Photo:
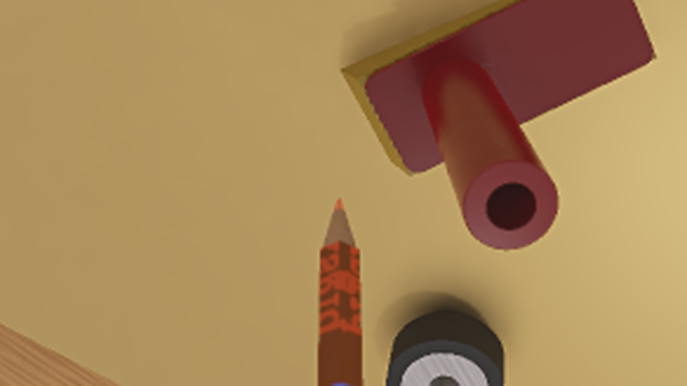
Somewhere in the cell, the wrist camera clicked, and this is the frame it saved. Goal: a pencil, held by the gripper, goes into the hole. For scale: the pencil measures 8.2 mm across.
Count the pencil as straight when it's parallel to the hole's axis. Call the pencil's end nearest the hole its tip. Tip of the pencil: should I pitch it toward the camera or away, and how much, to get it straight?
Away, 15.6°
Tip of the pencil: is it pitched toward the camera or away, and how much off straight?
Toward, 15.6°
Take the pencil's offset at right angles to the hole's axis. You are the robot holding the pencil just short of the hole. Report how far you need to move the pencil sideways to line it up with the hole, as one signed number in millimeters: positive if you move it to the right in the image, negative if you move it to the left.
+31.9 mm
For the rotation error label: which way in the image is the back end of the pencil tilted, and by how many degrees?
Left, 5.9°
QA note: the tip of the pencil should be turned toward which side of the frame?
Left
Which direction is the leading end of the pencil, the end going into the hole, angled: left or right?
right
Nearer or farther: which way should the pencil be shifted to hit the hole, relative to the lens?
Farther
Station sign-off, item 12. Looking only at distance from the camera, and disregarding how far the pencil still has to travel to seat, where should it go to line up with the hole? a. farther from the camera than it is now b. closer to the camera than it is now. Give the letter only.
a
